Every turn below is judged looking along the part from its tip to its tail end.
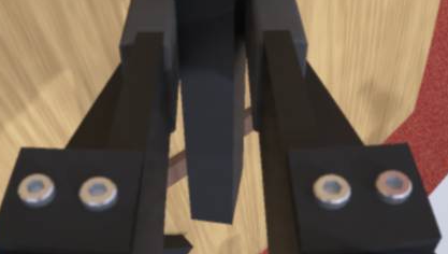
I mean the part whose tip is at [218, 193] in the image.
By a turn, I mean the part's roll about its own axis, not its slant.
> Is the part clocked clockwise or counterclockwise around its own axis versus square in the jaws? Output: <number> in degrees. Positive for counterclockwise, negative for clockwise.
10.5
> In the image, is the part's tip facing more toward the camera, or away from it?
Away
